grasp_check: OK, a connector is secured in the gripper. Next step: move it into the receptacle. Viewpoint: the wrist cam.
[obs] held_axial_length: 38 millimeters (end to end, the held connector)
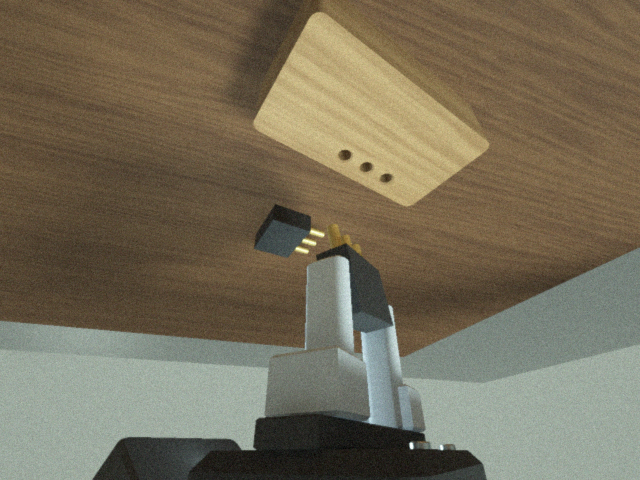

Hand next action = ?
Tilt the connector's rear end 8 degrees left and 8 degrees to the near side, pivoting on its leading end. Twist it 27 degrees counterclockwise, as seen from its rear end. Move the connector 12 mm right and 16 mm to the near side. Then push it straight in.
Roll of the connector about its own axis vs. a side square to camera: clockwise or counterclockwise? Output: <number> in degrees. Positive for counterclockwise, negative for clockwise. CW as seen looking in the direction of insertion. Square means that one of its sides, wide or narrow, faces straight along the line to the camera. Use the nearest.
19
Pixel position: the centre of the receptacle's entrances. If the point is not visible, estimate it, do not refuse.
[366, 168]
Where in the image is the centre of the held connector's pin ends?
[344, 237]
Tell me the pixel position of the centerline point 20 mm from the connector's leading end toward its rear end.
[354, 279]
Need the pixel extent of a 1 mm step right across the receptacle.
2.3
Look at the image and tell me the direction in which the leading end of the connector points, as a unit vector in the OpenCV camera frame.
[-0.16, -0.87, 0.47]
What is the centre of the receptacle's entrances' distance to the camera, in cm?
14.0 cm
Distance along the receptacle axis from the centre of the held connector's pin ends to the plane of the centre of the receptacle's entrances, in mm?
25 mm
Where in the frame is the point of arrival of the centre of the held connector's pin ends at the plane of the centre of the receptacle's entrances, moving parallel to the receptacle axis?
[342, 195]
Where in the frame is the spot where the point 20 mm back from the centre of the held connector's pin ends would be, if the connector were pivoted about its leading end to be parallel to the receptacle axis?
[346, 277]
